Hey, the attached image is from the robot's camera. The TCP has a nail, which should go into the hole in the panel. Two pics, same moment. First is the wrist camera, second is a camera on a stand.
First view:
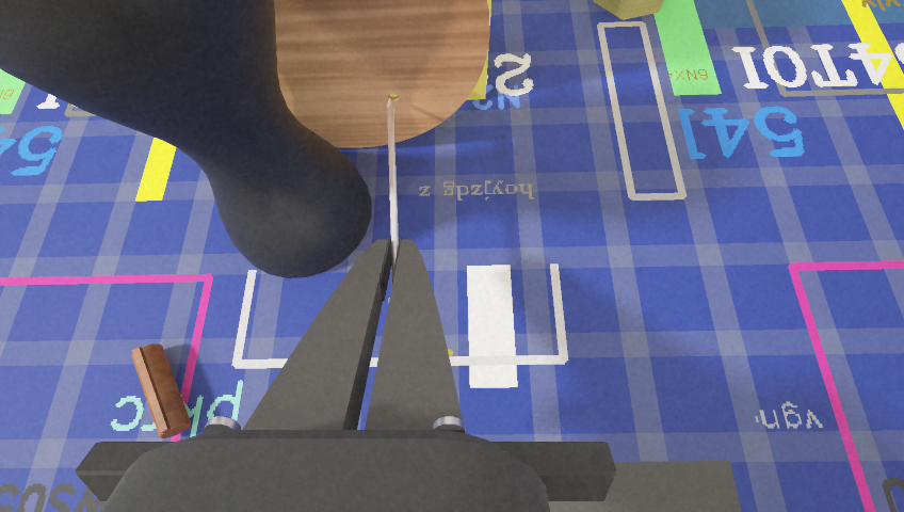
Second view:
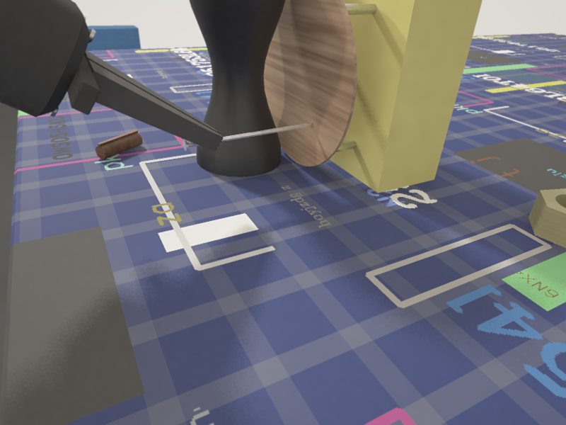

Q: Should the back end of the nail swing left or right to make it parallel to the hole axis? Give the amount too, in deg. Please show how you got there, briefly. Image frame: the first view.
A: Leading end at [390, 98]
50 mm back along its center line: [394, 221]
If it were straight, that would be at [382, 222]
The difference has a component of 11.4 px right
At about 3.16 px/mm, that's 11.4 / 3.16 = 3.6 mm
Its back end leans asin(3.6 / 50) = 4° that way, so its leading end points left
Final answer: Left, 4°
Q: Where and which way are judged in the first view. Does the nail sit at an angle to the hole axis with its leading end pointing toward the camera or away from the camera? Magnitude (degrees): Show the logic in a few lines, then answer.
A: If it were straight, the nail would be seen about 49° from end-on
It's seen about 48° from end-on
Its back end leans 49 - 48 = 1° toward the camera, so its leading end points away from the camera
Final answer: Away, 1°
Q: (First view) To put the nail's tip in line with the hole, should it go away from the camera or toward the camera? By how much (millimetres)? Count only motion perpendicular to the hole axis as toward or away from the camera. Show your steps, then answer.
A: The first view: leading end at [390, 98], hole at [393, 97]
The second view: leading end at [310, 124], hole at [312, 126]
Let g be the gap along the axis, d the offset away from the first view's camera, and s the offset to the right in the first view
s ≈ -1.2 mm
In the first view it looks 0.5 mm out along the axis: 0.75 g + 0.66 d = 0.5
In the second view it looks -1.0 mm across the axis (down is positive): 0.83 d + 0.55 s = -1.0
Solving: g = 1.0 mm, d = -0.4 mm
Final answer: Away, 0.4 mm
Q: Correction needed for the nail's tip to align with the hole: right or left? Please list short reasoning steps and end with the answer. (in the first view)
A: Leading end at [390, 98], hole at [393, 97]
Gap along the axis ≈ 1.1 mm
Pushed straight in, it lands at [390, 95]
Its miss has a component of 3.3 px left
Scale that way ≈ 2.78 px/mm
Offset = 3.3 / 2.78 = 1.2 mm
Final answer: Right
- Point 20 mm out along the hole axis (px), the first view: [390, 142]
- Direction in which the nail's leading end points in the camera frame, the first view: [-0.08, -0.92, 0.37]
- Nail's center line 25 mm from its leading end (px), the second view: [273, 130]
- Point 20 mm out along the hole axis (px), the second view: [282, 130]
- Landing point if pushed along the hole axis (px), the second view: [311, 124]
